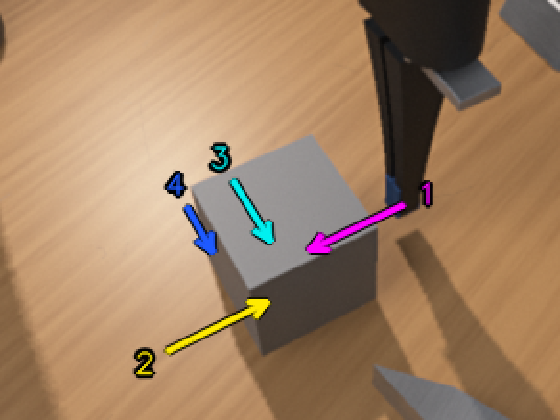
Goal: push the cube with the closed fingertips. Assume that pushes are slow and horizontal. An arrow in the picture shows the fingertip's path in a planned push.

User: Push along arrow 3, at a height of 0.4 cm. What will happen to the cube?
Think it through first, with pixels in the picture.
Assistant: The push goes from [234, 181] to [269, 240].
In the picture, it goes mostly down.
The center of mass is at [287, 244]. Projected to the push's height, it's at [290, 274].
The push's line passes through the center of mass.
Pushing down, through the center of mass, slides it with almost no turn.
Answer: It slides along with almost no turn.
